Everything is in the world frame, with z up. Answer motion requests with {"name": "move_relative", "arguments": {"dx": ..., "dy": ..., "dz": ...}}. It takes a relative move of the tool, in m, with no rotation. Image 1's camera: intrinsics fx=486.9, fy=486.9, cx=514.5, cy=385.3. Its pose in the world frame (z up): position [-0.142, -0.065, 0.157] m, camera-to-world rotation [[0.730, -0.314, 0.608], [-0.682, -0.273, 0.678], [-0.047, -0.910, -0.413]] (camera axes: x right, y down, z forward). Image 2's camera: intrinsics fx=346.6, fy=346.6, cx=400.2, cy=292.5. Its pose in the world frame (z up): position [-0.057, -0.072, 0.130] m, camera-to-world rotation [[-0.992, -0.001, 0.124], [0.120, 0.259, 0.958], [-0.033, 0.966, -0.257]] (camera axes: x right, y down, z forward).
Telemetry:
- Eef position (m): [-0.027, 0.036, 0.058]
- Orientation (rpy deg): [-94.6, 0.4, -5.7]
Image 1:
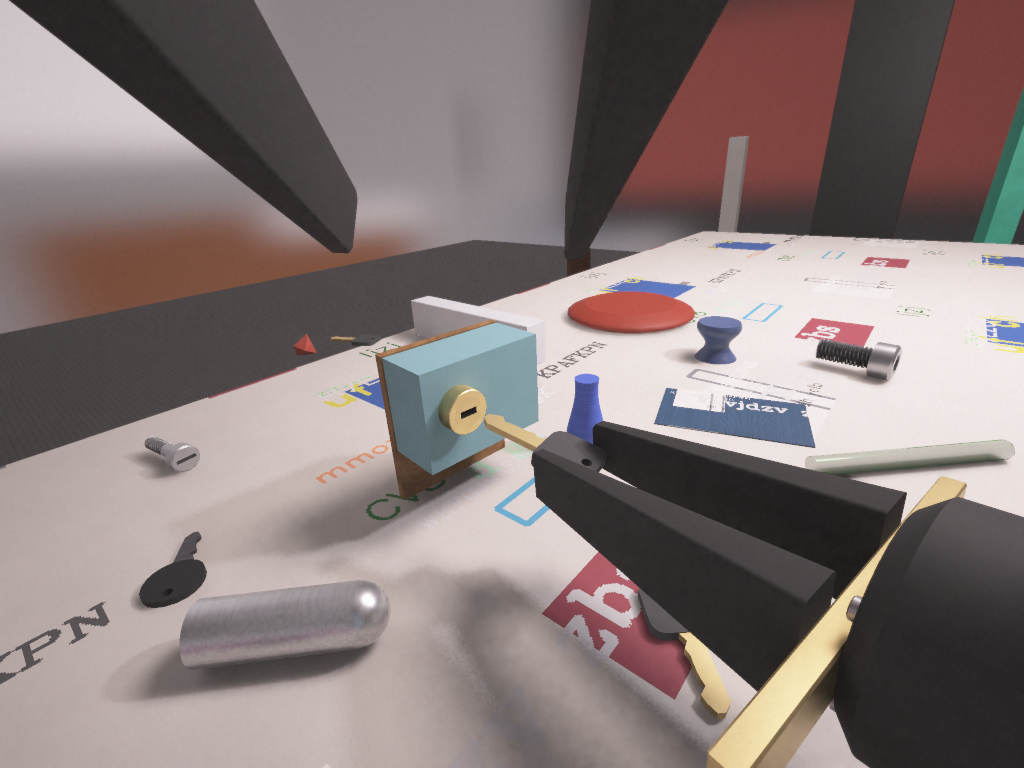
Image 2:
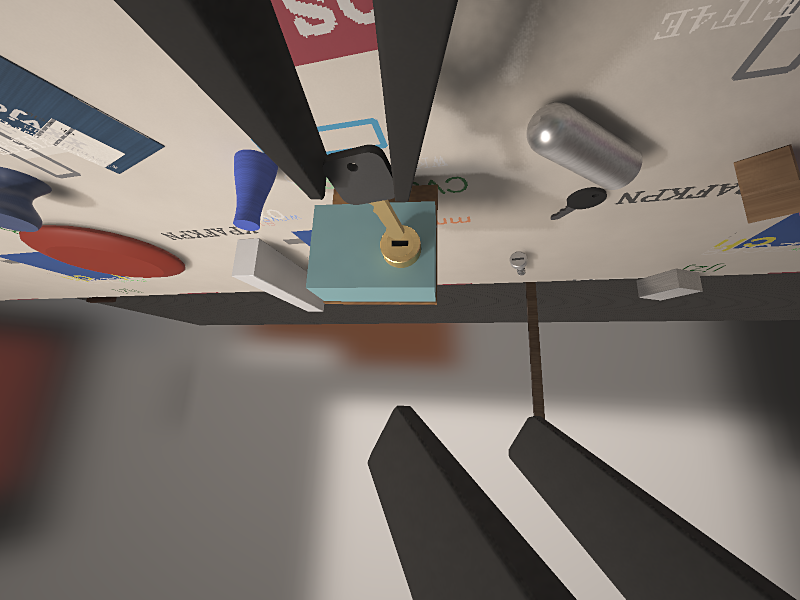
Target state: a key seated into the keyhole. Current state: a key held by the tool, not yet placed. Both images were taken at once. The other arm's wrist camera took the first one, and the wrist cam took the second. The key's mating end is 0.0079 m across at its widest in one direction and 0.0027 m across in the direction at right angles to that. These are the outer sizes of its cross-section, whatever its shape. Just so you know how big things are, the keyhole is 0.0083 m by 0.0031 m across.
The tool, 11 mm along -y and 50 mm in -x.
{"name": "move_relative", "arguments": {"dx": -0.050, "dy": -0.011, "dz": 0.000}}
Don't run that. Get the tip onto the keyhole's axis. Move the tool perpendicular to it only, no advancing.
{"name": "move_relative", "arguments": {"dx": 0.001, "dy": 0.000, "dz": -0.002}}
